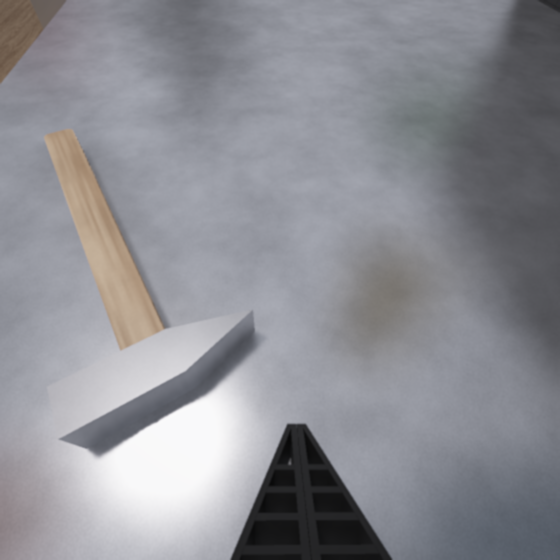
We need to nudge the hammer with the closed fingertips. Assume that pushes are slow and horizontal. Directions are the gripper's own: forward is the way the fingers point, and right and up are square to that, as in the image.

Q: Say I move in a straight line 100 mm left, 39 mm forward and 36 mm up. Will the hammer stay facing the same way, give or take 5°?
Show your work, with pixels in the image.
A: The push goes from (296, 438) to (100, 327).
In the image, it goes mostly left.
The center of mass is at (141, 348).
The push's line passes through the center of mass.
Pushing left, through the center of mass, slides it with almost no turn.
Answer: Yes

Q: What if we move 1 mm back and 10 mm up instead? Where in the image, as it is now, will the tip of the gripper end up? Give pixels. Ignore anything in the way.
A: (296, 419)

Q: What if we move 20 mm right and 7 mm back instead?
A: (346, 450)
